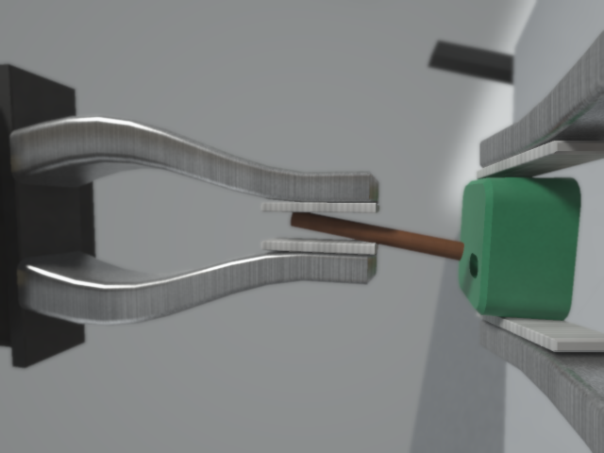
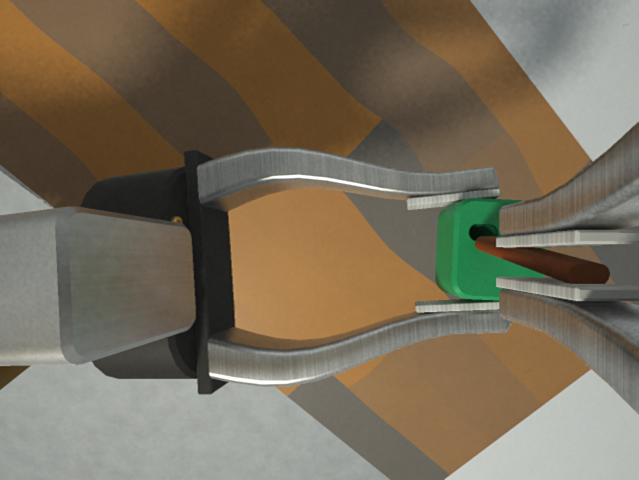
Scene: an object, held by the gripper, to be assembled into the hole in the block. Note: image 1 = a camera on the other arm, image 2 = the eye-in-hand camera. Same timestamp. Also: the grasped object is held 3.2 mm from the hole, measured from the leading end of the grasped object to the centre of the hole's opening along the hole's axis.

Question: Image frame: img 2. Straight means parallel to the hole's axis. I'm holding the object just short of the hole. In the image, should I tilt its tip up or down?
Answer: Down

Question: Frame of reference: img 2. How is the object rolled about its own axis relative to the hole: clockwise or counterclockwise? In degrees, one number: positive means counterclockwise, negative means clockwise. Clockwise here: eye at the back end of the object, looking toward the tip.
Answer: 3

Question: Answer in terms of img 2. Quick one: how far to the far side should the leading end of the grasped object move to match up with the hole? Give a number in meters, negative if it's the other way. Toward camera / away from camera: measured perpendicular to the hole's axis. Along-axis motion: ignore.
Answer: 0.0004

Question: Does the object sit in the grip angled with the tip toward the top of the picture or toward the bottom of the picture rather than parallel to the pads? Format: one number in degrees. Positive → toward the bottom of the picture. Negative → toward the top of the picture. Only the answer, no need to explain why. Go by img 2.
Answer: -10

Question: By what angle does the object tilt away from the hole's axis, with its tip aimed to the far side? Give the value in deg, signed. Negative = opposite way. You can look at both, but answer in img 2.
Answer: 1
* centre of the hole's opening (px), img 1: (473, 265)
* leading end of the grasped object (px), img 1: (459, 251)
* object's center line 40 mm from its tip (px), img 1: (302, 219)
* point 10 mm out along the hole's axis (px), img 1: (429, 263)
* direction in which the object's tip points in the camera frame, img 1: [0.95, 0.20, -0.22]
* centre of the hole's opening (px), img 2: (483, 232)
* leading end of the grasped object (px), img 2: (488, 243)
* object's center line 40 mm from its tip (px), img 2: (580, 272)
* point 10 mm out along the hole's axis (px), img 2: (499, 230)
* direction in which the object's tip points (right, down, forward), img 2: [-0.01, -0.16, 0.99]
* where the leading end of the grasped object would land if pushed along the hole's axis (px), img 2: (483, 243)
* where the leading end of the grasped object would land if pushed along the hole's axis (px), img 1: (474, 251)

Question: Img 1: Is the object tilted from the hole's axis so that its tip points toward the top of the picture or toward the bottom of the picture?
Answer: down

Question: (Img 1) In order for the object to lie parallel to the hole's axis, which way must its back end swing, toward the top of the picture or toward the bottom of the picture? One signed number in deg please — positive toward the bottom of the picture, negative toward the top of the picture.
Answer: 10
